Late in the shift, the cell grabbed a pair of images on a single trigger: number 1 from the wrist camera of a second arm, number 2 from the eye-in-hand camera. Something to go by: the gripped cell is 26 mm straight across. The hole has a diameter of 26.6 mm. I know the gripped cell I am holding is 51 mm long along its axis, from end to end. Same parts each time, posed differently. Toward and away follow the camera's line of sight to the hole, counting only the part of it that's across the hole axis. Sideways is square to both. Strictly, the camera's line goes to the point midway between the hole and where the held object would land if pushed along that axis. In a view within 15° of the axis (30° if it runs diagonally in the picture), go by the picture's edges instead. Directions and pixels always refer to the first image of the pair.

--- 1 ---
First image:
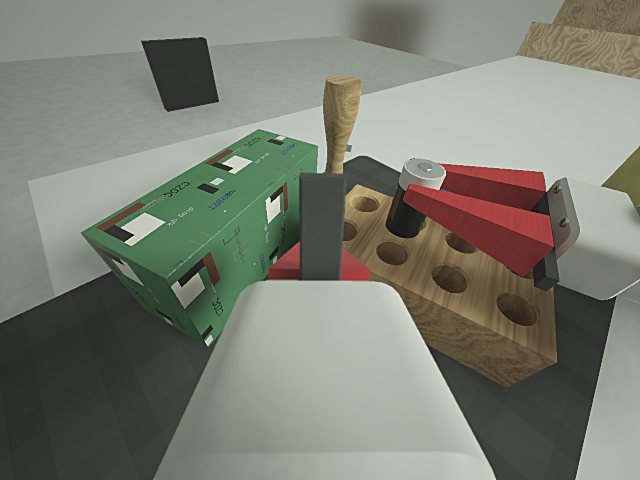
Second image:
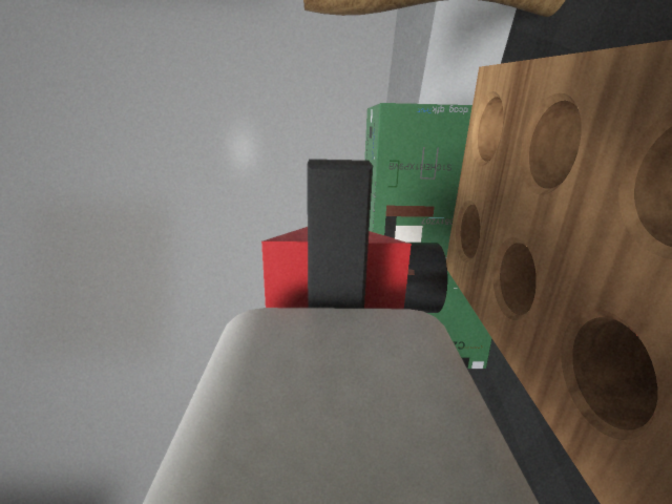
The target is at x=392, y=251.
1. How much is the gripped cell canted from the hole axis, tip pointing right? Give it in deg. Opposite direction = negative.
0.0

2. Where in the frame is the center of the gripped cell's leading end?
x=402, y=226

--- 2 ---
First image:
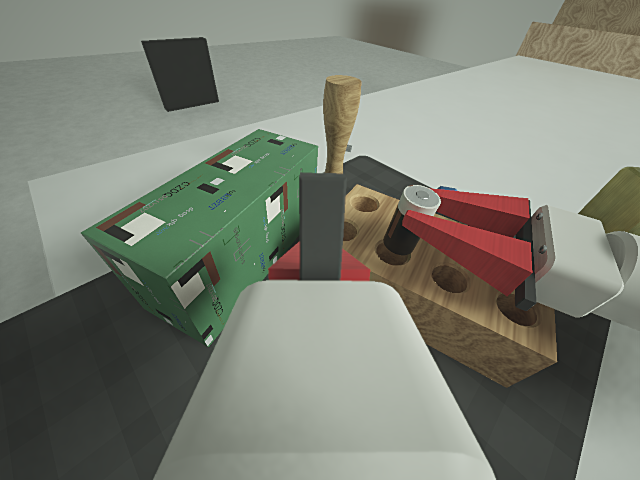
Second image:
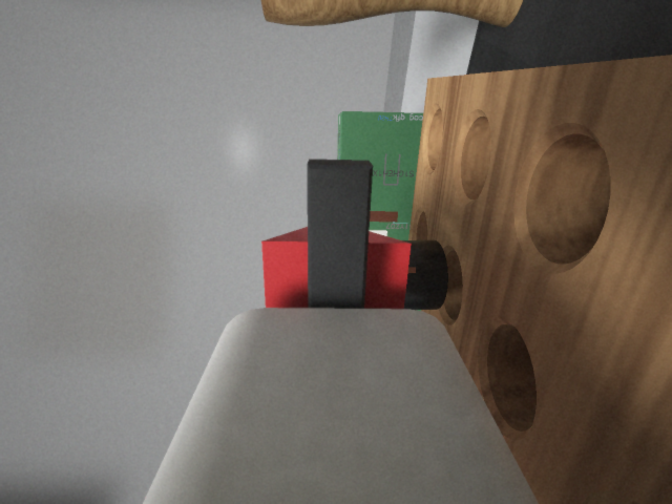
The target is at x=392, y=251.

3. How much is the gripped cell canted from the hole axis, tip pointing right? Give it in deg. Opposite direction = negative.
-3.4

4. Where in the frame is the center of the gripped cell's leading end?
x=398, y=243

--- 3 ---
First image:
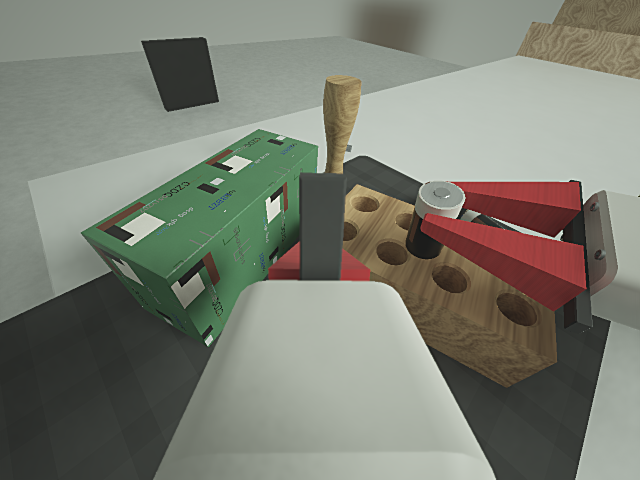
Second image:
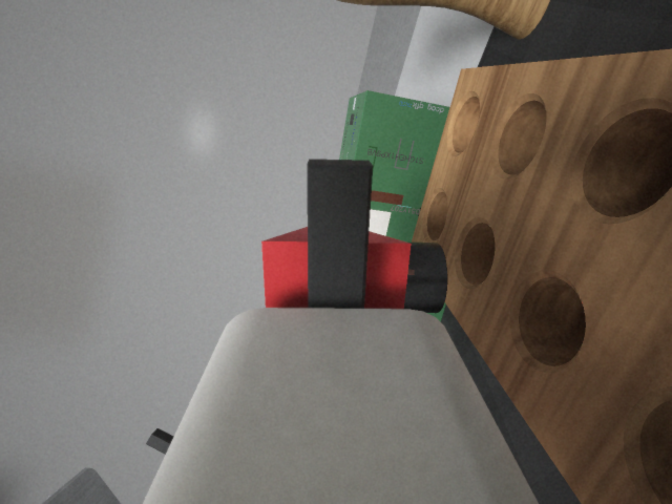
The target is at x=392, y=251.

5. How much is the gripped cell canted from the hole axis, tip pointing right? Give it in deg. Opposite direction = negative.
4.8

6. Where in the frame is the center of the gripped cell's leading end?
x=423, y=245

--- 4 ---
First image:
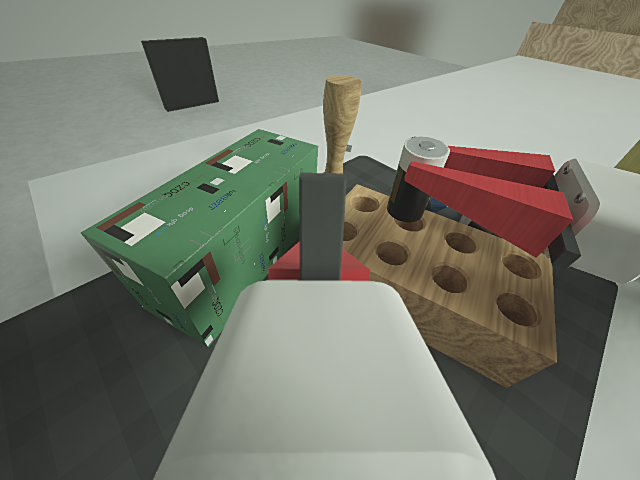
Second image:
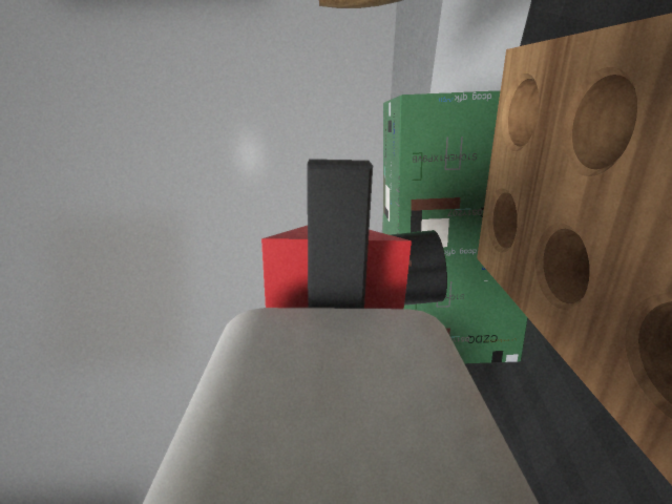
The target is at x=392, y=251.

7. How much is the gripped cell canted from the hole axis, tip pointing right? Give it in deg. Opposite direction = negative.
0.8

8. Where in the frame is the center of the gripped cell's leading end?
x=404, y=210

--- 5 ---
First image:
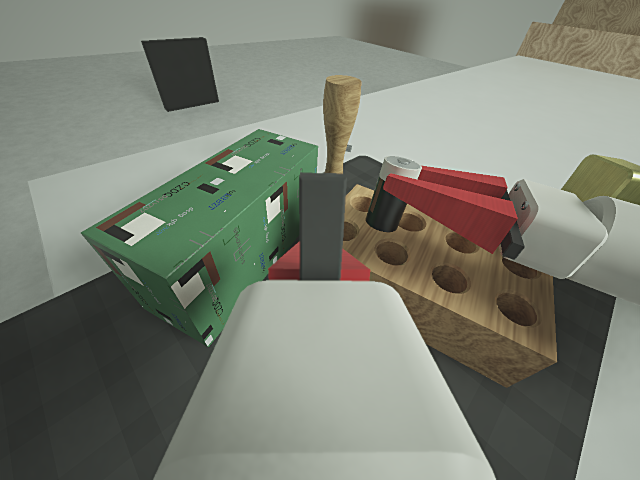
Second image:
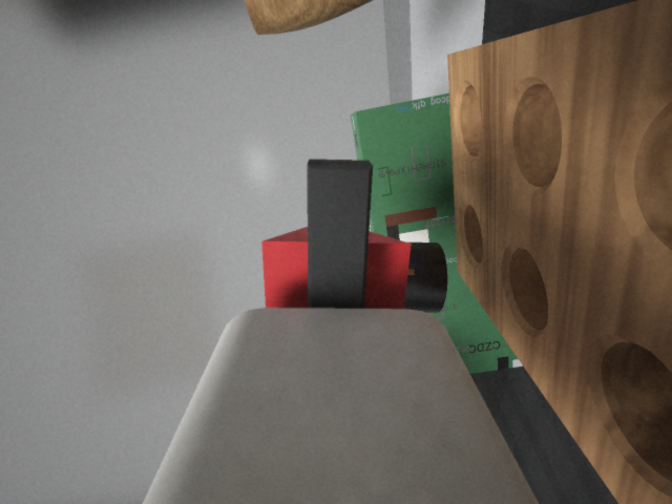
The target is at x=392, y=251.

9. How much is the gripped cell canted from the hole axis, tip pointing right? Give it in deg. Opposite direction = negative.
-2.0

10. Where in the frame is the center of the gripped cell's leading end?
x=381, y=223

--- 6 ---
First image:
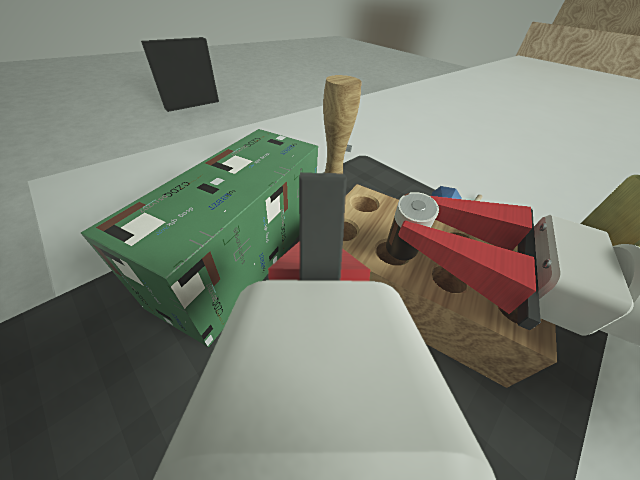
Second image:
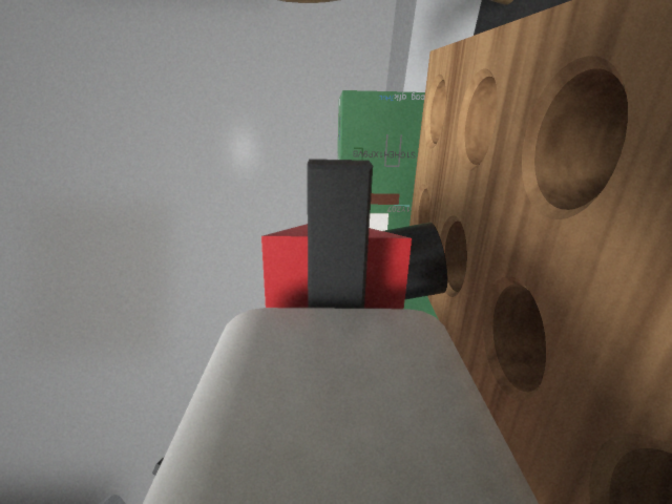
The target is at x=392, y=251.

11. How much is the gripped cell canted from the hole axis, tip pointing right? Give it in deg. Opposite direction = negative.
0.5

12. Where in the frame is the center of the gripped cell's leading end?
x=401, y=246
